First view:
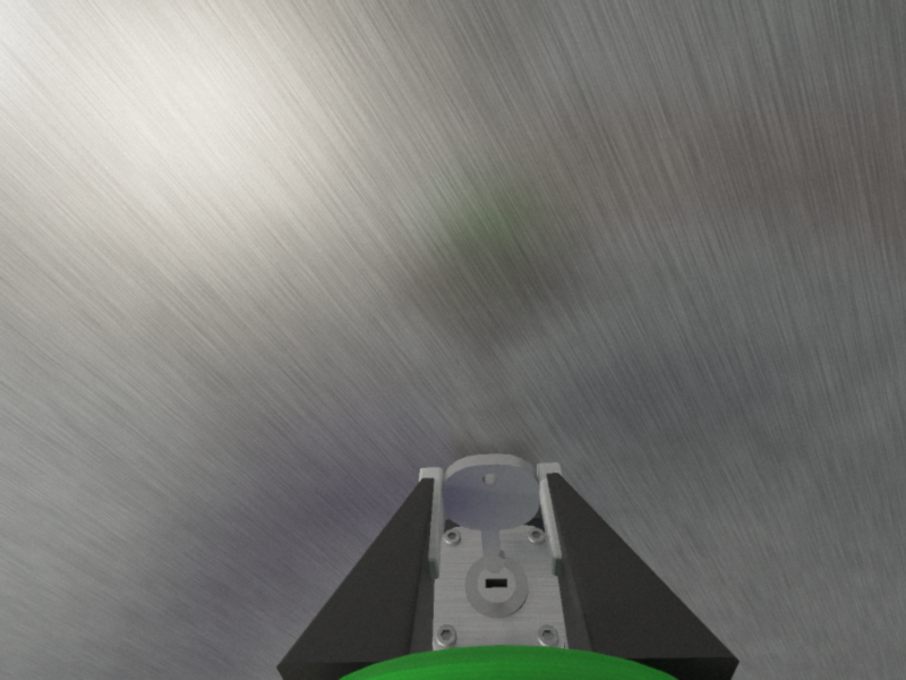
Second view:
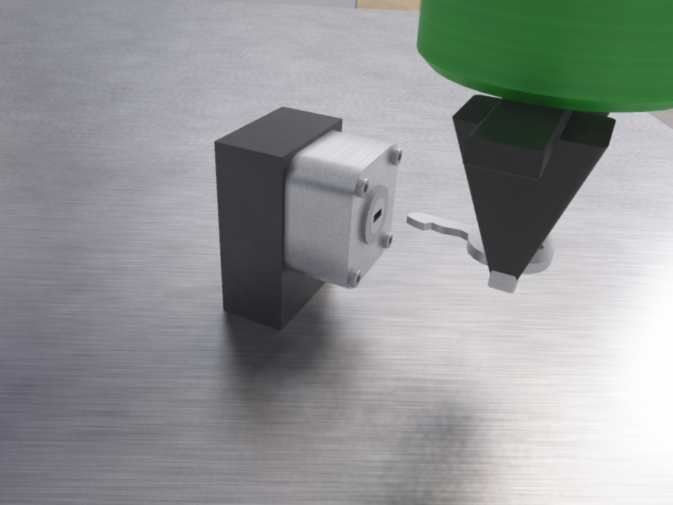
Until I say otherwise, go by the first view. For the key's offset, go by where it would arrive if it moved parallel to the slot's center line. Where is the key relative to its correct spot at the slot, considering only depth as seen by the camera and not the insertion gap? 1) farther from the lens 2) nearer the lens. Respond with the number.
2
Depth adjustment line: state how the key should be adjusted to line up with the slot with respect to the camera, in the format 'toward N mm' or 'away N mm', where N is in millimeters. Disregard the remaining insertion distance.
away 2.1 mm
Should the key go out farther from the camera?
Yes
